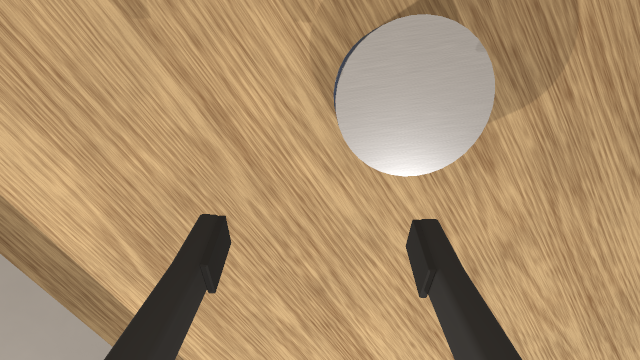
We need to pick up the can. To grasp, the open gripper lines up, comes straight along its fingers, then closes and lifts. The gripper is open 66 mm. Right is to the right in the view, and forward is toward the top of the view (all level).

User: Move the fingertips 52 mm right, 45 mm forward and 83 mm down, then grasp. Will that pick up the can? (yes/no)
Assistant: no
